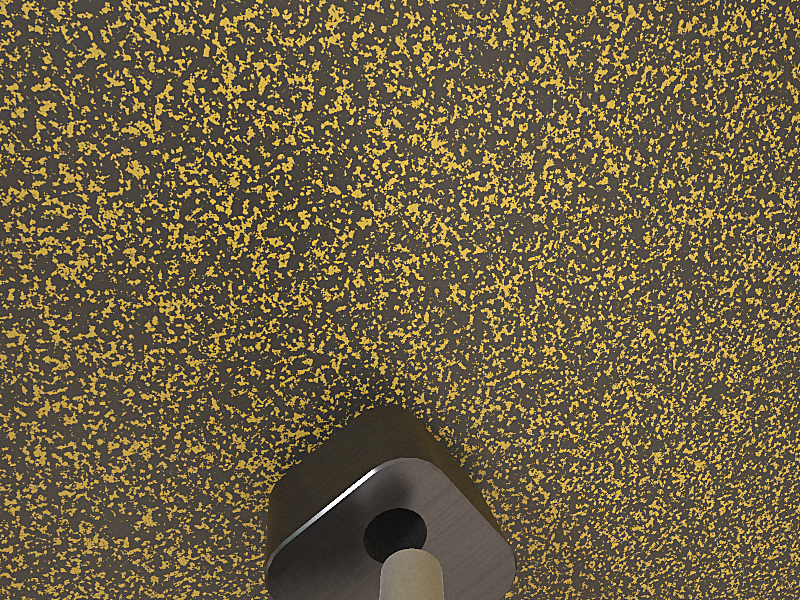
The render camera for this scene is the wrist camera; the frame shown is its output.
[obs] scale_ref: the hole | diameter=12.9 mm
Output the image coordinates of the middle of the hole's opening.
(395, 536)

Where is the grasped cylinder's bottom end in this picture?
(411, 568)

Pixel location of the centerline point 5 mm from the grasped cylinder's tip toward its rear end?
(411, 588)

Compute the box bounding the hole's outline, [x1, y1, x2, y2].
[363, 508, 427, 564]

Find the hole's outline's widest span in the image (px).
66

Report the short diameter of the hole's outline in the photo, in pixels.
54

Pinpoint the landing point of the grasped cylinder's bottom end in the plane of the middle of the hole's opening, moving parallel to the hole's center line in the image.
(401, 532)

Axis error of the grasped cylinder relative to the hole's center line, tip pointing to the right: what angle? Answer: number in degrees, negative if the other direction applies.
+11.6

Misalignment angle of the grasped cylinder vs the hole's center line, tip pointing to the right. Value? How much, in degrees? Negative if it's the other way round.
+11.6

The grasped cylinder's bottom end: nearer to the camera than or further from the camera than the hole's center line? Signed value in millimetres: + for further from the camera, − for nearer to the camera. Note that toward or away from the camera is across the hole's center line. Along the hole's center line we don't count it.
-0.4

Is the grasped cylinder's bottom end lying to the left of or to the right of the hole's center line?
Right

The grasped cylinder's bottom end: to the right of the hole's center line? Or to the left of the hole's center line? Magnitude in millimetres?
1.3 mm right

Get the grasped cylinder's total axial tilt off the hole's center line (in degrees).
11.7
